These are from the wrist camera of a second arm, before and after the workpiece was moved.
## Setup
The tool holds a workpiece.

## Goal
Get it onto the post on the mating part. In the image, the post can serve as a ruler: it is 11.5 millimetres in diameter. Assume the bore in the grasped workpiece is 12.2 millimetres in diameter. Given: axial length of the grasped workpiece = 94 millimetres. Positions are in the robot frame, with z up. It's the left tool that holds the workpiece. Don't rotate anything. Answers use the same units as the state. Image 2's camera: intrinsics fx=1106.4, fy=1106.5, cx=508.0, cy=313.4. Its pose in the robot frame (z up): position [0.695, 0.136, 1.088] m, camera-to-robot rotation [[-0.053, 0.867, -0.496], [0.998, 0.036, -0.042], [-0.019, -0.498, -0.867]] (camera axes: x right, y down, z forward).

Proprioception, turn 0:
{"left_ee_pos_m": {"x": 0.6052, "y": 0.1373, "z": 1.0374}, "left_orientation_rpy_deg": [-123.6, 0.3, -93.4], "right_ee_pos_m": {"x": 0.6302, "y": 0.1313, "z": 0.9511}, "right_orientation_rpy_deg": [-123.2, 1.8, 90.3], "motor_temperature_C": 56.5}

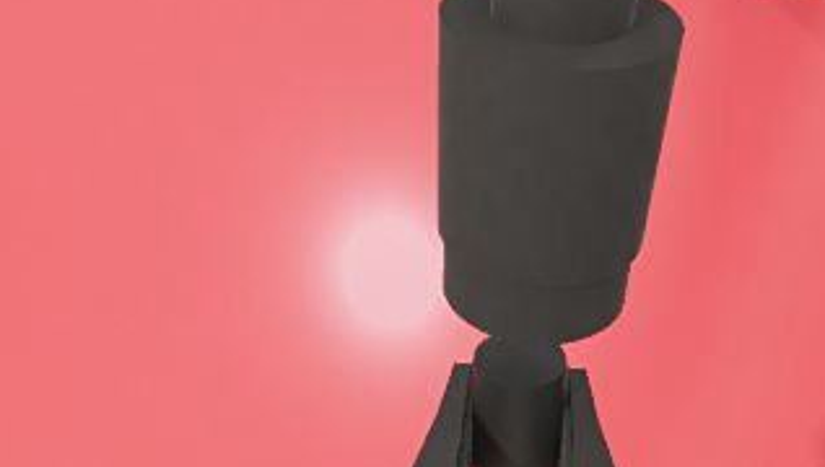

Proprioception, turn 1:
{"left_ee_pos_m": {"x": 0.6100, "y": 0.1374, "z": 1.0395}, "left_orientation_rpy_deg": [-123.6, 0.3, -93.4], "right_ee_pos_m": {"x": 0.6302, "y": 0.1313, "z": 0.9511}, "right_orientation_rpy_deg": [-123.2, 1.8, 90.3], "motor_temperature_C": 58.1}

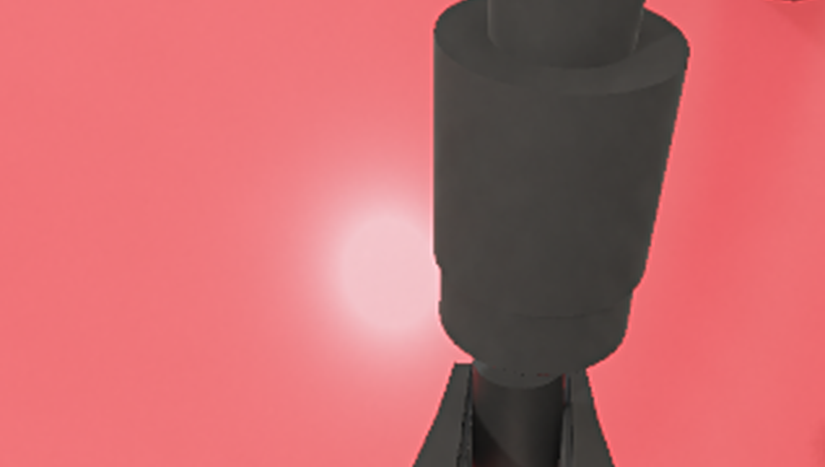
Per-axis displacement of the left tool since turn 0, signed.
{"x": 0.0048, "y": 0.0001, "z": 0.0021}
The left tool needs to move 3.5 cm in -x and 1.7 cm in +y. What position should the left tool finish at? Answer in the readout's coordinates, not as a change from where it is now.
{"x": 0.5750, "y": 0.1544, "z": 1.0395}
